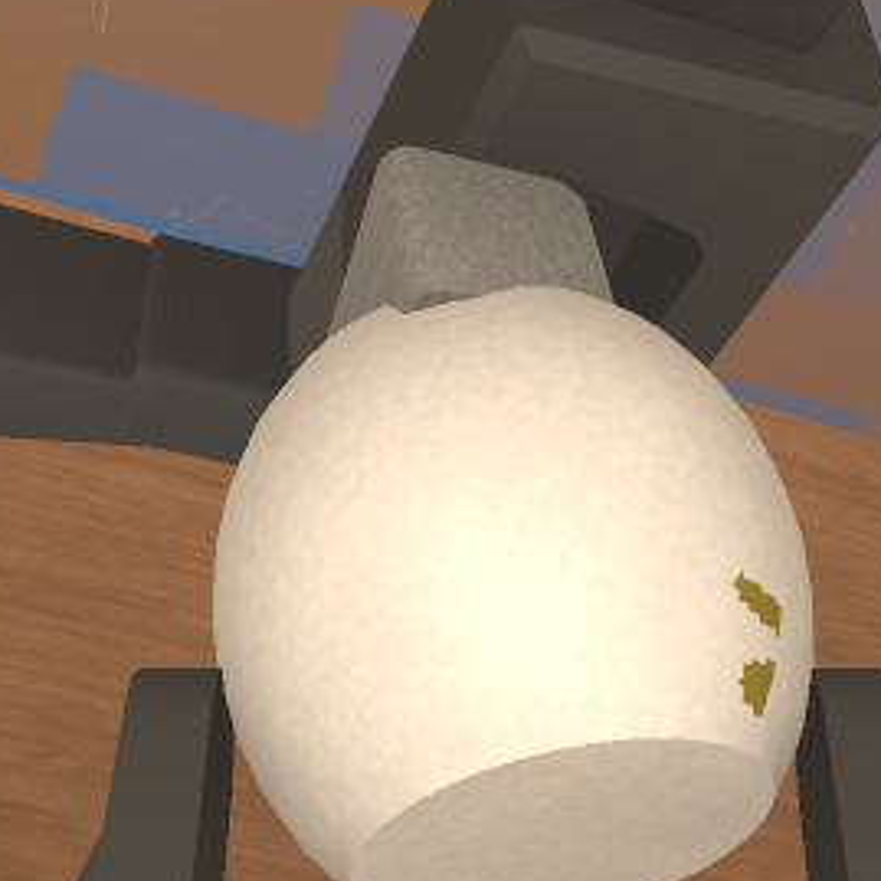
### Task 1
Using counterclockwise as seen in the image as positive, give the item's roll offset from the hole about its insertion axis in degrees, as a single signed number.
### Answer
8
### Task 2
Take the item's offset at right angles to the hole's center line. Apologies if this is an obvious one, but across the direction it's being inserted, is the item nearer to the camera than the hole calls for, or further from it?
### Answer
nearer
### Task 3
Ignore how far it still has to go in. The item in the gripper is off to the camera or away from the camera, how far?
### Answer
To the camera, 6.8 mm.
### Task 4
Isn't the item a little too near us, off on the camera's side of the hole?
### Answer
Yes
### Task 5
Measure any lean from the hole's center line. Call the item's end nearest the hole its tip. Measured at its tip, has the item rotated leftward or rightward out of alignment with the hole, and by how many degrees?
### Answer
Leftward, 5°
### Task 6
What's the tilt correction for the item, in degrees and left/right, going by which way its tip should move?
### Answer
5° right
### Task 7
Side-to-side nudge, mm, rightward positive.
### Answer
6.7 mm
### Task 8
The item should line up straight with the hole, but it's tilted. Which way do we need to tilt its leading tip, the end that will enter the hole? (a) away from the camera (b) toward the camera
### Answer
a
